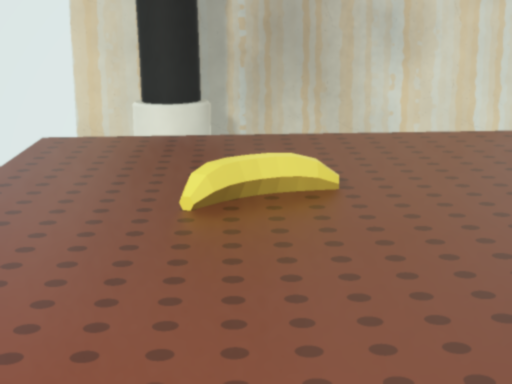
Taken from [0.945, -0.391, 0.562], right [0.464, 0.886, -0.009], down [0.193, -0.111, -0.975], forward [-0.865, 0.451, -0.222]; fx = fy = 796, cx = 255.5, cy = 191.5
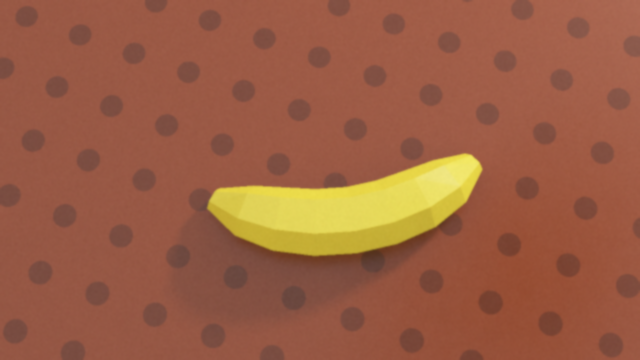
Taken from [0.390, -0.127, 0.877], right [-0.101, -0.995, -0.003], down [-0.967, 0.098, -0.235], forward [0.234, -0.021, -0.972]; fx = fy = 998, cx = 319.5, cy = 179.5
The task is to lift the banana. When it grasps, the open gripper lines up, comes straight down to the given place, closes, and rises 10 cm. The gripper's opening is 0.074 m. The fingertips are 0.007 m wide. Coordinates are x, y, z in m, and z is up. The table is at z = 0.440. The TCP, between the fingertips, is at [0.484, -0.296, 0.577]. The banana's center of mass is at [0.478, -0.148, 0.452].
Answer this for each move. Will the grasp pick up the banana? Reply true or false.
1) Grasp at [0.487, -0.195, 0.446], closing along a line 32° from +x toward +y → true
